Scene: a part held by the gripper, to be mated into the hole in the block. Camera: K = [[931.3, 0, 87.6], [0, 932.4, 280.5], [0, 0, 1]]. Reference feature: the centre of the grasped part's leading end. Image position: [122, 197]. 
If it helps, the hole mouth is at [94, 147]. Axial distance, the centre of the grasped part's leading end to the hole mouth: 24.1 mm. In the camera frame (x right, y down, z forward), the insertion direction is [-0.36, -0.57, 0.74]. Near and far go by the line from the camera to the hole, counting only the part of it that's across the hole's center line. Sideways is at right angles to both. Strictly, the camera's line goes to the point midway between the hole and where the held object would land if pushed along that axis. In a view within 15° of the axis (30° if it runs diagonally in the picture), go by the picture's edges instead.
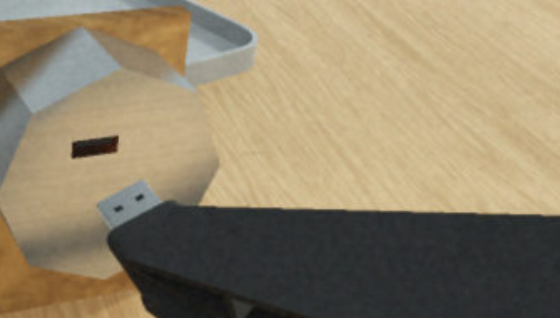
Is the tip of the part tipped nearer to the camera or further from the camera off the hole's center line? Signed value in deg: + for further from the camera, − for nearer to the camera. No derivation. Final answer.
0

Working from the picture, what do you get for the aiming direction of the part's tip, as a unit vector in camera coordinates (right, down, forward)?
[-0.36, -0.56, 0.74]

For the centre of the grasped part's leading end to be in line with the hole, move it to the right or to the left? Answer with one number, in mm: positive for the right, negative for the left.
2.3

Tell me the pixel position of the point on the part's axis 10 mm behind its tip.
[139, 220]

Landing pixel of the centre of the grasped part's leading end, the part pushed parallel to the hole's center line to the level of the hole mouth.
[84, 148]

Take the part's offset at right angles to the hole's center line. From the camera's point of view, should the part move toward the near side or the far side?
Toward the far side.

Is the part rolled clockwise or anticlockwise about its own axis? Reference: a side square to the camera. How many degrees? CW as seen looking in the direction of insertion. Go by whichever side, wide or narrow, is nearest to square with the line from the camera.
13° clockwise

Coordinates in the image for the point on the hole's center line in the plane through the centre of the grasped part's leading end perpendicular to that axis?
[133, 196]

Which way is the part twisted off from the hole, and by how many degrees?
Counterclockwise, 23°

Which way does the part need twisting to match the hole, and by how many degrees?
Clockwise, 23°
